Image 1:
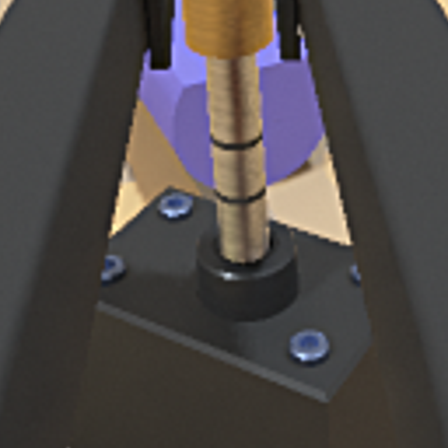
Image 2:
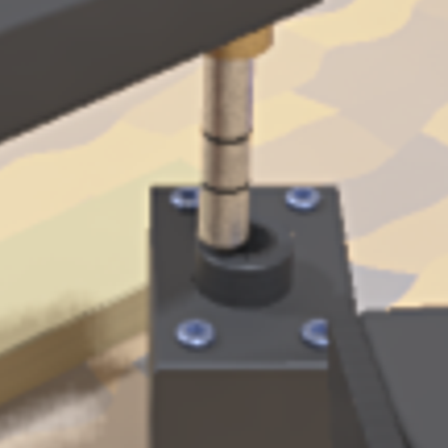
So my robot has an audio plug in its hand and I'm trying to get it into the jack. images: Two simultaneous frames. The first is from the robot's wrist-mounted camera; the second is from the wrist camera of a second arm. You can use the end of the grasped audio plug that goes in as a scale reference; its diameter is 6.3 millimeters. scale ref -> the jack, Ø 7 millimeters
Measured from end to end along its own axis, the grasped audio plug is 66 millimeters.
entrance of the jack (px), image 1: [245, 243]
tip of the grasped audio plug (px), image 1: [245, 252]
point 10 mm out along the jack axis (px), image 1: [240, 176]
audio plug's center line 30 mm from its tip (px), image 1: [229, 37]
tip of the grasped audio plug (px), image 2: [223, 239]
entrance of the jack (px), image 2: [244, 239]
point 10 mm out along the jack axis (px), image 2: [247, 175]
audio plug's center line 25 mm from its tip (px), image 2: [228, 74]
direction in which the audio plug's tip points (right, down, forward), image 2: [0.00, 0.82, 0.57]
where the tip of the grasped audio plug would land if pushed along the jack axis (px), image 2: [223, 247]
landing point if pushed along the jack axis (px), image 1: [245, 261]

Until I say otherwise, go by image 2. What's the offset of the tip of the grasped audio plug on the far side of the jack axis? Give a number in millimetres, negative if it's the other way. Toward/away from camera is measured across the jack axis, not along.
-2.1

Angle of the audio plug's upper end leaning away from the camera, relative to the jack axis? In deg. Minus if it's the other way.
0
